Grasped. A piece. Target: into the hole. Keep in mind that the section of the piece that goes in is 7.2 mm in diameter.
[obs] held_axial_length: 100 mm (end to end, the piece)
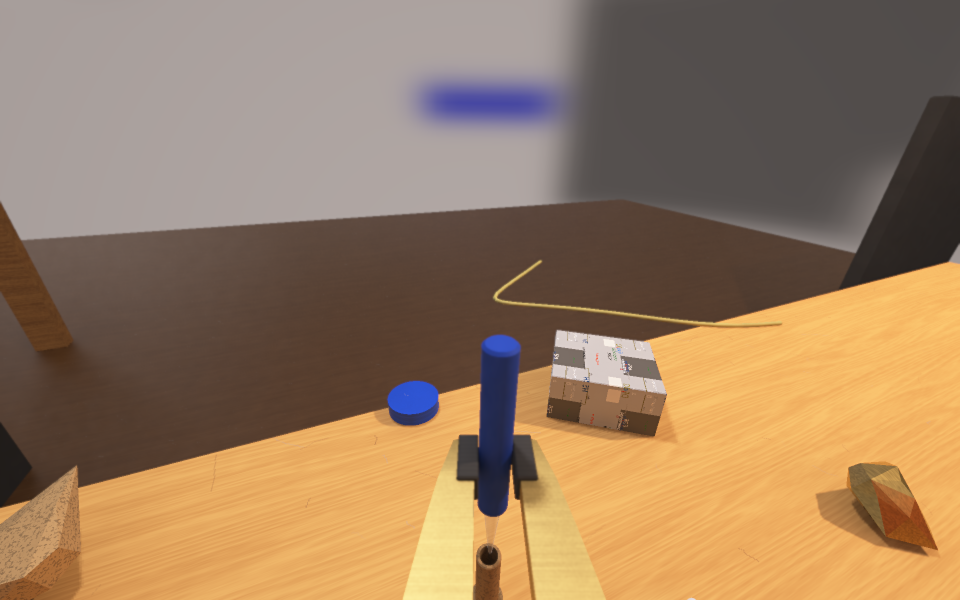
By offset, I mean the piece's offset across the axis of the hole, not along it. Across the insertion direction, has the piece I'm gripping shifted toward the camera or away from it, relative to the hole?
It has shifted away from the camera.
